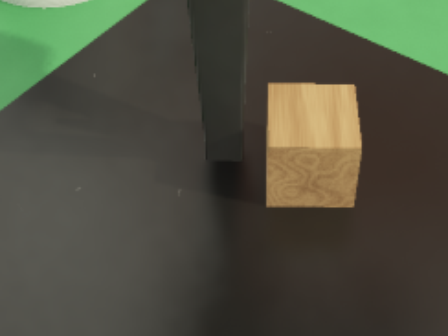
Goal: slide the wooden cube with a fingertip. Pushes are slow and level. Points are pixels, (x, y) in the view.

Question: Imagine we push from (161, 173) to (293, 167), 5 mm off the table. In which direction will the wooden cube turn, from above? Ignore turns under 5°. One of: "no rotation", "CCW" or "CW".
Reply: no rotation

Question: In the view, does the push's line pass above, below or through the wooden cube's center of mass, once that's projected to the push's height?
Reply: Through it

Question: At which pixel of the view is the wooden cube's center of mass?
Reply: (310, 145)

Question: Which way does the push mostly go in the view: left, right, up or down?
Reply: right
